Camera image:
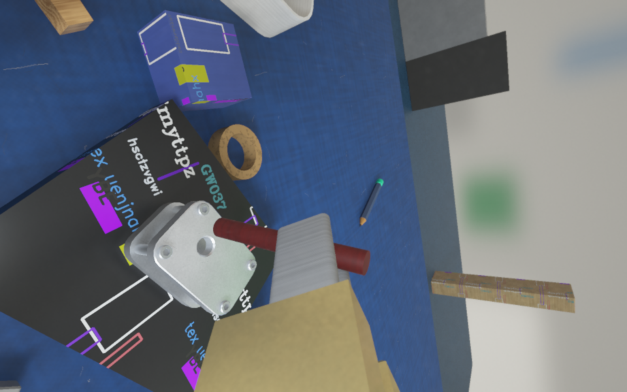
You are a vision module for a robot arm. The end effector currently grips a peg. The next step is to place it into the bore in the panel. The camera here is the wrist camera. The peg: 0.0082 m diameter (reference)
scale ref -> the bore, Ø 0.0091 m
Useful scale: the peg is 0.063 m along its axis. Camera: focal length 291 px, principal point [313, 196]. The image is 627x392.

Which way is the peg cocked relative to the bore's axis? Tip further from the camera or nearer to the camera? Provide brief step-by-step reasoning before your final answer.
If it were straight, the peg would be seen about 37° from end-on
It's seen about 48° from end-on
Its back end leans 48 - 37 = 11° further from the camera, so its tip points nearer to the camera
=> Nearer

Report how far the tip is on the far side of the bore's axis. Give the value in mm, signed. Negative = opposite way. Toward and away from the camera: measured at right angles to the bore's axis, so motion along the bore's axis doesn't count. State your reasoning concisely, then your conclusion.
Tip at [220, 227], bore at [206, 246]
Gap along the axis ≈ 25.0 mm
Pushed straight in, it lands at [186, 226]
Its miss has a component of 22.0 px nearer to the camera
Scale that way ≈ 1.86 px/mm
Offset = 22.0 / 1.86 = 11.8 mm
=> -11.8

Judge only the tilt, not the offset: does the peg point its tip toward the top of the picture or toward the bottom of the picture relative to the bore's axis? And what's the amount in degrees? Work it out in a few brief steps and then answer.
Tip at [220, 227]
50 mm back along its center line: [329, 253]
If it were straight, that would be at [319, 229]
The difference has a component of 23.4 px toward the bottom of the picture
At about 3.05 px/mm, that's 23.4 / 3.05 = 7.7 mm
Its back end leans asin(7.7 / 50) = 9° that way, so its tip points toward the top of the picture
=> 9° up

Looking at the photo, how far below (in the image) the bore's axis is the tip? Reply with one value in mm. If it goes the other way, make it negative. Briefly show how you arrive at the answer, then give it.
Tip at [220, 227], bore at [206, 246]
Gap along the axis ≈ 25.0 mm
Pushed straight in, it lands at [186, 226]
Its miss has a component of 18.8 px toward the top of the picture
Scale that way ≈ 2.11 px/mm
Offset = 18.8 / 2.11 = 8.9 mm
=> -8.9

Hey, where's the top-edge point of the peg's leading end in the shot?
[222, 217]

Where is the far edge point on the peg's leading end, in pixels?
[226, 227]

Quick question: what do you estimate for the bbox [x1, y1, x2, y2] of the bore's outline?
[197, 237, 213, 255]
